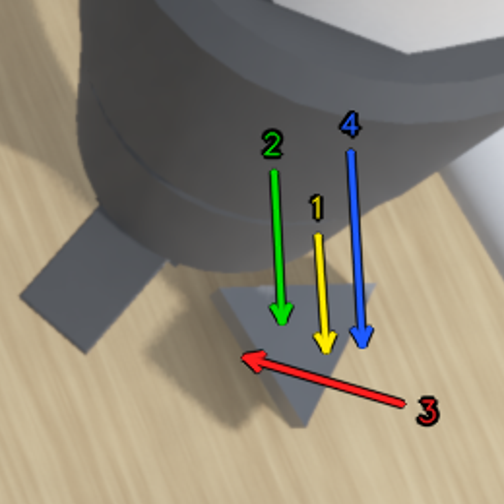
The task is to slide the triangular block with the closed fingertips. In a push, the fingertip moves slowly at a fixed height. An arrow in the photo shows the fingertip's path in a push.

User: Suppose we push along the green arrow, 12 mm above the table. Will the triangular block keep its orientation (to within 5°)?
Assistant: No.
